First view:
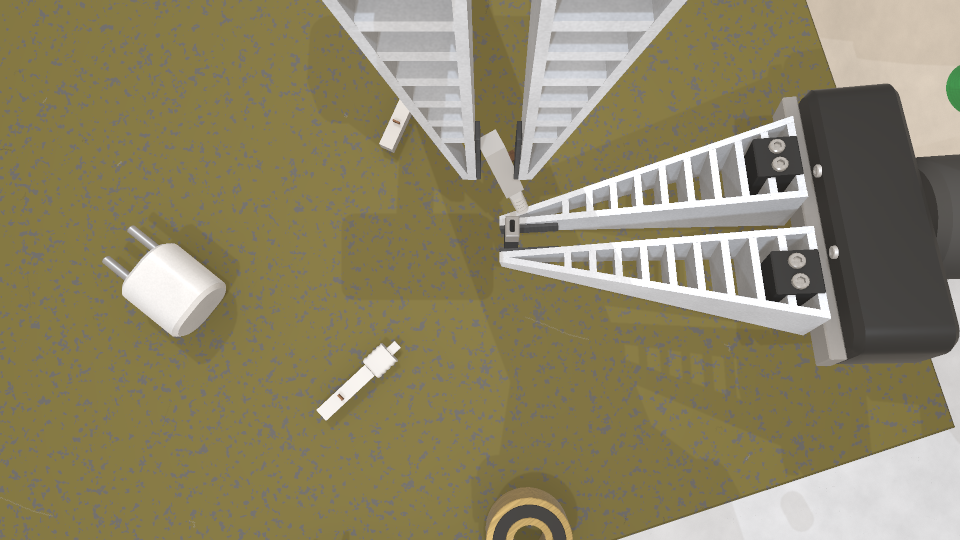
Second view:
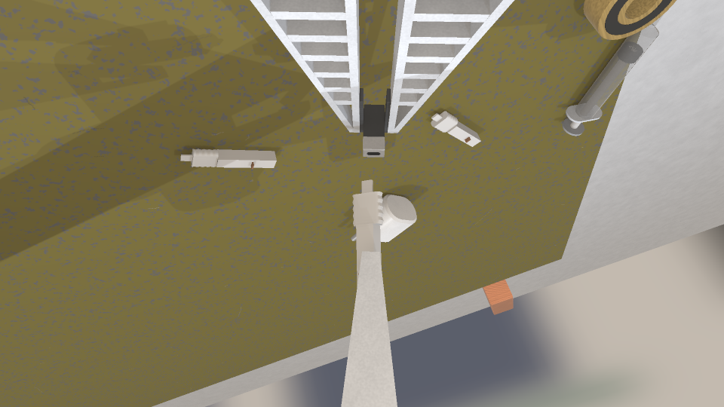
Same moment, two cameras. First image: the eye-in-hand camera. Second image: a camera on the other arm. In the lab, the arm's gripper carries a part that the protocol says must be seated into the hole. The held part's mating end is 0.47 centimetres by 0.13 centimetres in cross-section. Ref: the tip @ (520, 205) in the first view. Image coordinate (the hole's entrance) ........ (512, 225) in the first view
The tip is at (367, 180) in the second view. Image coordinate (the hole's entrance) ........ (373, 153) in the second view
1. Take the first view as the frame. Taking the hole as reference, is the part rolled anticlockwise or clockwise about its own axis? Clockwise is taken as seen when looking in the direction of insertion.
anticlockwise

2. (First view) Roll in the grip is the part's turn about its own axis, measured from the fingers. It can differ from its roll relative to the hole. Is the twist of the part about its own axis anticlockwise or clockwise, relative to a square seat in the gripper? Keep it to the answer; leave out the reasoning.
anticlockwise

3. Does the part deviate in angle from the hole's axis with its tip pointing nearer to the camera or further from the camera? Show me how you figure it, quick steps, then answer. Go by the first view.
Tip at (520, 205)
50 mm back along its center line: (490, 144)
If it were straight, that would be at (528, 136)
The difference has a component of 9.6 px nearer to the camera
At about 2.85 px/mm, that's 9.6 / 2.85 = 3.4 mm
Its tail end leans asin(3.4 / 50) = 4° that way, so its tip points further from the camera
Answer: further

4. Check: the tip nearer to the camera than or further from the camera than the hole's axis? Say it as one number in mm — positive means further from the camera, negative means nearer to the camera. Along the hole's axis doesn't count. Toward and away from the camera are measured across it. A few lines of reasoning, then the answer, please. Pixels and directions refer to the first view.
The first view: tip at (520, 205), hole at (512, 225)
The second view: tip at (367, 180), hole at (373, 153)
Let g be the gap along the axis, d the offset away from the first view's camera, and s the offset to the right in the first view
s ≈ 2.2 mm
In the first view it looks 8.2 mm out along the axis: 0.39 g + 0.92 d - 0.01 s = 8.2
In the second view it looks 10.7 mm out along the axis: 0.83 g - 0.07 d - 0.55 s = 10.7
Solving: g = 14.6 mm, d = 2.8 mm
Answer: 2.8

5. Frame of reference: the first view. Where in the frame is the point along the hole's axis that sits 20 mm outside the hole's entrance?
(514, 205)

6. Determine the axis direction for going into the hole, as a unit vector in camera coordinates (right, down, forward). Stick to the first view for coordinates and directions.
[0.01, 0.32, 0.95]

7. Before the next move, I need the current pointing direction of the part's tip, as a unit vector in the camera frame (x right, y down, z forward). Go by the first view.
[0.25, 0.27, 0.93]

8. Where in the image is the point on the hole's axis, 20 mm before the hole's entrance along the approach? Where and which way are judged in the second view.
(373, 195)

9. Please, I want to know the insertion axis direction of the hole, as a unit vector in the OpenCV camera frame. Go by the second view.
[0.02, -0.89, 0.46]

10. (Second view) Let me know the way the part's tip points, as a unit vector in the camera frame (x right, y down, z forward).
[-0.02, -0.97, 0.24]

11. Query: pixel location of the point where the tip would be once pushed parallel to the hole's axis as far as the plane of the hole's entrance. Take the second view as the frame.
(367, 150)

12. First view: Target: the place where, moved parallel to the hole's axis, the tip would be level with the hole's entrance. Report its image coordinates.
(518, 220)
